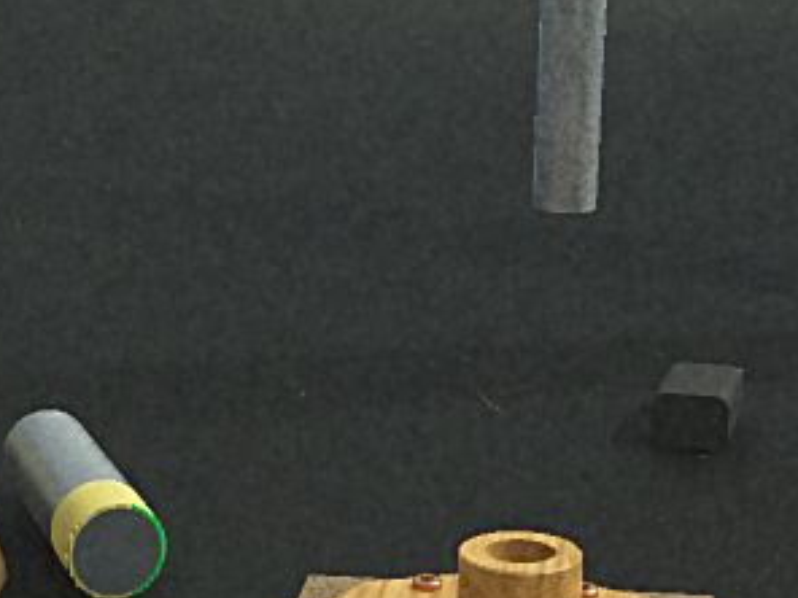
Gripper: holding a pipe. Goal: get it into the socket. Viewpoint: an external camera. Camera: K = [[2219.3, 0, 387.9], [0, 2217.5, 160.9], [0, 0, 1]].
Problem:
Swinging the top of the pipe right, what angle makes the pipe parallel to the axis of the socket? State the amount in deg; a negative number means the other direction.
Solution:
-1

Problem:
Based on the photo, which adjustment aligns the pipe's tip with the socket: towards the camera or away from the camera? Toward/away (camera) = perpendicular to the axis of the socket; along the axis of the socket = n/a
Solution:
towards

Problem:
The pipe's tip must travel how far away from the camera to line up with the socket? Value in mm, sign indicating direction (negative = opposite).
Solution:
-7.4
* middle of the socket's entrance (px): [520, 551]
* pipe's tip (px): [563, 205]
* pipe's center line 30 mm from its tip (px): [572, 20]
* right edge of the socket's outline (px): [556, 552]
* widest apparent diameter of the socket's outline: 73 px
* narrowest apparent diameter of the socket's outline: 24 px
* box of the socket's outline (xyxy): [483, 539, 556, 563]
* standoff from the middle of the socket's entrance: 55.4 mm
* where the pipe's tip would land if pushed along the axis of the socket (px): [555, 537]
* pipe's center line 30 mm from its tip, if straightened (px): [568, 18]
